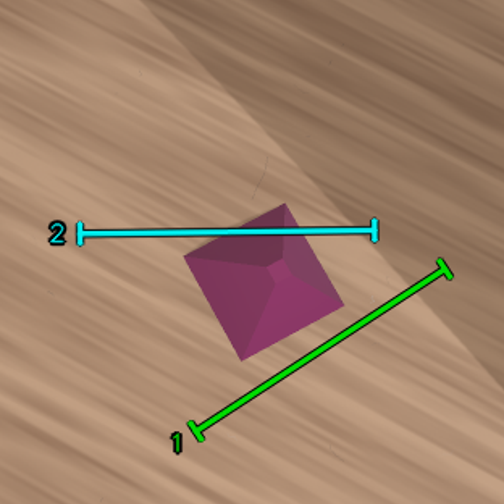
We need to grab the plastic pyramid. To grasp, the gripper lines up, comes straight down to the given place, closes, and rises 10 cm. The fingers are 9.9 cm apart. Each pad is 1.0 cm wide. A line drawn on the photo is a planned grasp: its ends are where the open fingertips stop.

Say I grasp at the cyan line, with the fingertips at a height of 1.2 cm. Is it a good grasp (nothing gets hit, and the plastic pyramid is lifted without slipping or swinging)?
No.
